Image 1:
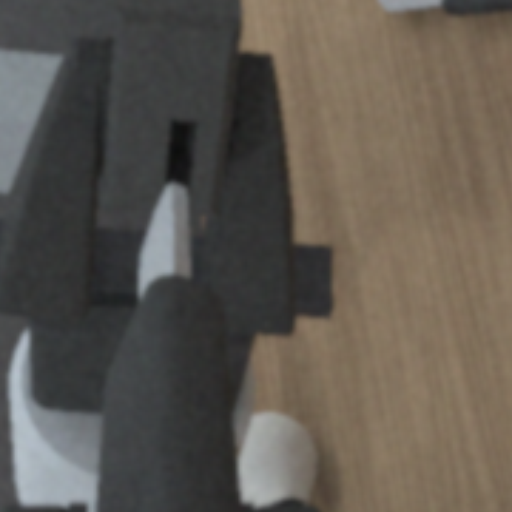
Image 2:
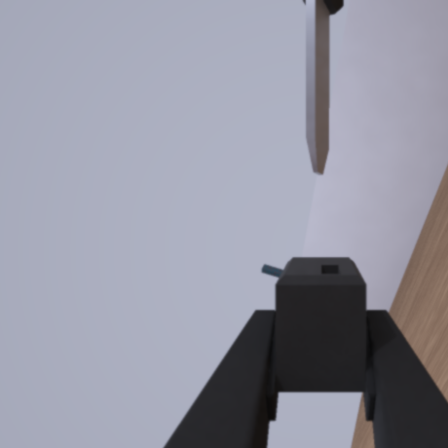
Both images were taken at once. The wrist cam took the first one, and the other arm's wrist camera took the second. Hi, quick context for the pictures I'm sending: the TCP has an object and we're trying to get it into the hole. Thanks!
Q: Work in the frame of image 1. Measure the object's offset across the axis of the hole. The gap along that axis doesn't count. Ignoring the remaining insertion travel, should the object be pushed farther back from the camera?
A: Yes.
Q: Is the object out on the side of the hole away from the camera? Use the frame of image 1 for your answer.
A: No
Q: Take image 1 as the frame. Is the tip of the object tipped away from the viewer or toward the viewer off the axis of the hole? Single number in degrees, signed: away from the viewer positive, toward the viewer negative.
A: 5
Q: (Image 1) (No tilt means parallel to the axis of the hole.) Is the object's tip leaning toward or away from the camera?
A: It's leaning away from the camera.
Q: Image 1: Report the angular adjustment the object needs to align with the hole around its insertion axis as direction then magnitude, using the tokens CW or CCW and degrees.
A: CCW 17
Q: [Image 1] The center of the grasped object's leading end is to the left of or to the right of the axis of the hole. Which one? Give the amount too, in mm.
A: 3 mm left
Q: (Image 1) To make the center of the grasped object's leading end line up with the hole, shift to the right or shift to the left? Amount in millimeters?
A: 3 mm right
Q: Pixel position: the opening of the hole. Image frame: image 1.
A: (180, 160)
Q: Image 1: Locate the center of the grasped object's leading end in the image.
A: (163, 203)
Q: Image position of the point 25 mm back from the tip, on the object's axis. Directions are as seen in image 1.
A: (163, 270)
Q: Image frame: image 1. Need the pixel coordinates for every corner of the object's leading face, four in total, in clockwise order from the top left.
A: (165, 188), (172, 190), (160, 217), (153, 215)
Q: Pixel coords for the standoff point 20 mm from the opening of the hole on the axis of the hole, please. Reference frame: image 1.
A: (180, 213)
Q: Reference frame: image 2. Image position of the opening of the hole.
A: (330, 269)
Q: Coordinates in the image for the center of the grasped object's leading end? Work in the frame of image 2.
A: (318, 173)
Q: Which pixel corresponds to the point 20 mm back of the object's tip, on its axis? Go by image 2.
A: (318, 98)
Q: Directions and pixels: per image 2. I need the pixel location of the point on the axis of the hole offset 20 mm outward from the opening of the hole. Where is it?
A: (330, 192)
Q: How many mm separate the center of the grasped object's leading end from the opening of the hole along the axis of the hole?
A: 25 mm
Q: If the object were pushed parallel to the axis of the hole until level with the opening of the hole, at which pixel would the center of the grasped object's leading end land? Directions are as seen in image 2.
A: (318, 266)
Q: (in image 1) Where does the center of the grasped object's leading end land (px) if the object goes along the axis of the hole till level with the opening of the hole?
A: (164, 137)
